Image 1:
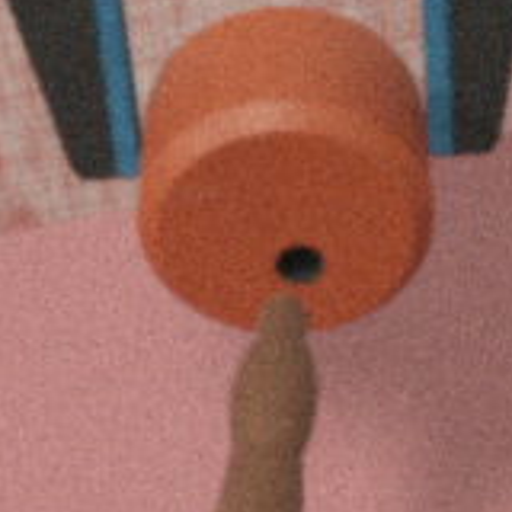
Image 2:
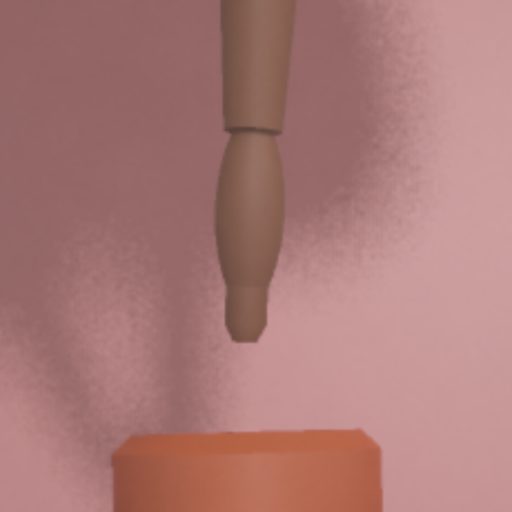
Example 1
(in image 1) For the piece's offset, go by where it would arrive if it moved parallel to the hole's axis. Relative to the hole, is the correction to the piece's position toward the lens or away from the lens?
Away from the lens

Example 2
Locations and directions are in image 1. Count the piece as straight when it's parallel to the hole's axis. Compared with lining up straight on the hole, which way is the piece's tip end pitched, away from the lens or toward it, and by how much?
Away from the lens, 4.2°

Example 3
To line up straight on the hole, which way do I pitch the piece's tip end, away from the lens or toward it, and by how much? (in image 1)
Toward the lens, 4.2°

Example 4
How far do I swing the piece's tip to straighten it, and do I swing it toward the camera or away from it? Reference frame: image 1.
4.2°, toward the camera

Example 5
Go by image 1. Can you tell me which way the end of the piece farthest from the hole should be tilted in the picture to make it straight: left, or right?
Right

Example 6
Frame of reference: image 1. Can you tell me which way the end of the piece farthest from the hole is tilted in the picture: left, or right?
Left

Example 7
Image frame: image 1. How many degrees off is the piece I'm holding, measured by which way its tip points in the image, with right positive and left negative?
4.3°

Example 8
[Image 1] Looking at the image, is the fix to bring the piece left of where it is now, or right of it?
The fix is to bring it right.
